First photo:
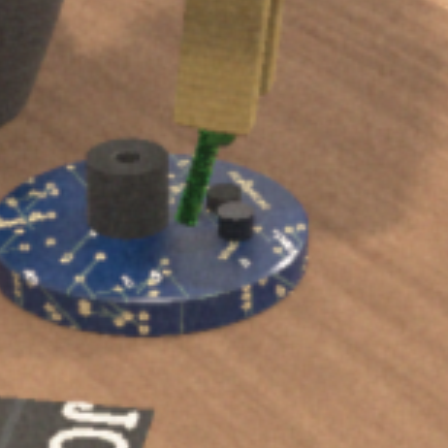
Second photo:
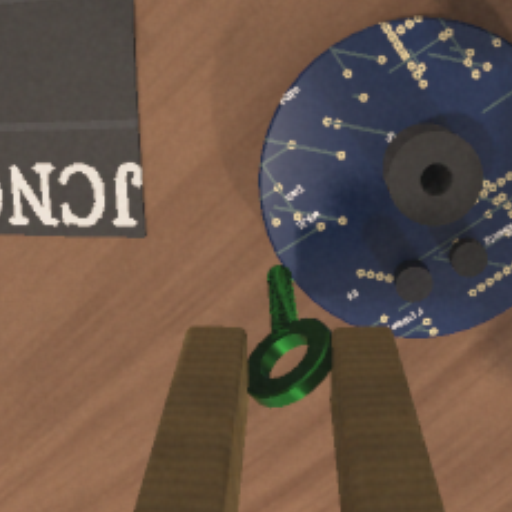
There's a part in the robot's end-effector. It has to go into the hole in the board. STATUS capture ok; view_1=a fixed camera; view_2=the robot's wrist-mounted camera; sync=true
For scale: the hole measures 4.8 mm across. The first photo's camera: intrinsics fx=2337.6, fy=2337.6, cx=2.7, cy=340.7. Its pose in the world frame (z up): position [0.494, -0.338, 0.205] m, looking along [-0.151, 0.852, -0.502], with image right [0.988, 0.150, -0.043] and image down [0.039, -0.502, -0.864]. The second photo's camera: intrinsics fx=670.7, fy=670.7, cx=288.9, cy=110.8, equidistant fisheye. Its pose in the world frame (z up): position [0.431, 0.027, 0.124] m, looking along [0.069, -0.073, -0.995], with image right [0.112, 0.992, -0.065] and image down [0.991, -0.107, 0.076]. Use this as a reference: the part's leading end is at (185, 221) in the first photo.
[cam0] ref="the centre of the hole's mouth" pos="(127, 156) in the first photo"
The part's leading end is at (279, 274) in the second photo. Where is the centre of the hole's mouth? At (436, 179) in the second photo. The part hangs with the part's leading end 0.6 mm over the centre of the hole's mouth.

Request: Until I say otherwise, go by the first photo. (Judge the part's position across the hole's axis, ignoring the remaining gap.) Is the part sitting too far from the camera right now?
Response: No
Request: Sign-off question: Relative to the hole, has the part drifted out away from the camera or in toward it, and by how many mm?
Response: In toward the camera, 27 mm
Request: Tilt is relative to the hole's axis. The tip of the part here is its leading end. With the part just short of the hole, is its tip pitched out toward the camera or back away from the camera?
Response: Out toward the camera
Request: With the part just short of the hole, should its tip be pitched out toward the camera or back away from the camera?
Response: Back away from the camera
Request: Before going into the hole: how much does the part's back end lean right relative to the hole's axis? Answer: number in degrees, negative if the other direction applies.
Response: 15.6
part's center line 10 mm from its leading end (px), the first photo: (201, 168)
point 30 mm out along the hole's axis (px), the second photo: (475, 225)
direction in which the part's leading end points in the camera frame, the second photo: [-0.07, -0.32, 0.94]
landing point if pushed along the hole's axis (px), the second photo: (279, 273)
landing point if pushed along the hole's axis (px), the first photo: (185, 225)
